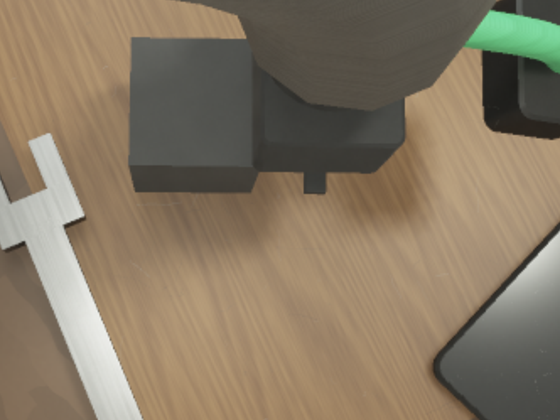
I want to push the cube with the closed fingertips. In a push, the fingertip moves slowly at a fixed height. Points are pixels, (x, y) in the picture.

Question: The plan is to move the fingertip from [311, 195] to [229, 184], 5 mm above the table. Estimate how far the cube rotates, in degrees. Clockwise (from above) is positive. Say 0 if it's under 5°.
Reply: 17
